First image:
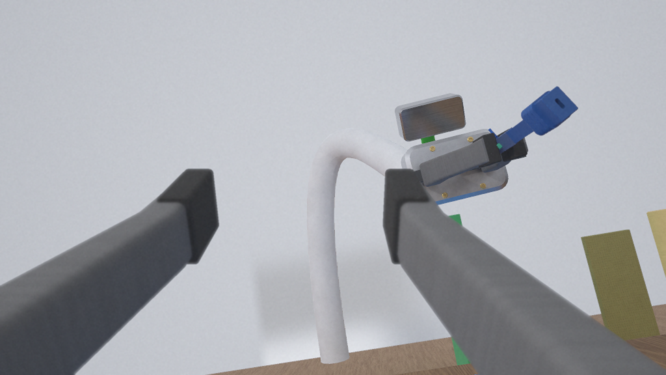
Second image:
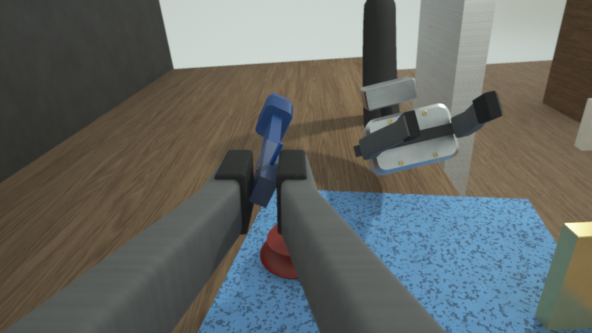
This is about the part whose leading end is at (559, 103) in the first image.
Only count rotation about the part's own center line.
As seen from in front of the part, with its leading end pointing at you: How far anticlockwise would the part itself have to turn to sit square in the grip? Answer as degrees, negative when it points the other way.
-25.0

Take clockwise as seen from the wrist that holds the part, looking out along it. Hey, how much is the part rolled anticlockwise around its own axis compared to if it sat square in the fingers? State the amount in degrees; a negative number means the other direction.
-25.0

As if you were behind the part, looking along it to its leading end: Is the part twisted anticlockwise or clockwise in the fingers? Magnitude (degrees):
25.0° clockwise

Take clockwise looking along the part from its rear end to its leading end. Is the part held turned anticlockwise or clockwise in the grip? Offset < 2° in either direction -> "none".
clockwise
